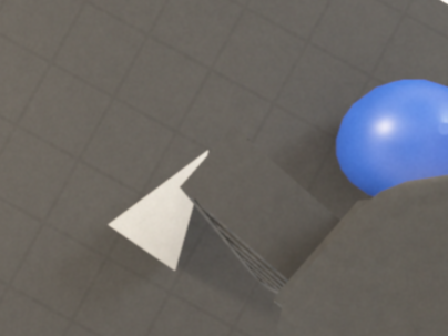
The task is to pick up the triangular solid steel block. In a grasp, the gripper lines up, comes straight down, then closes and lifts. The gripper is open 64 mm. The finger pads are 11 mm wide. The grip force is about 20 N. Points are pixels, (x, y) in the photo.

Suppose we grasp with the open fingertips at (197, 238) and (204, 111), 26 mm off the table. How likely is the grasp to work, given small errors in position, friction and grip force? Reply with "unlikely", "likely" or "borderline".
borderline
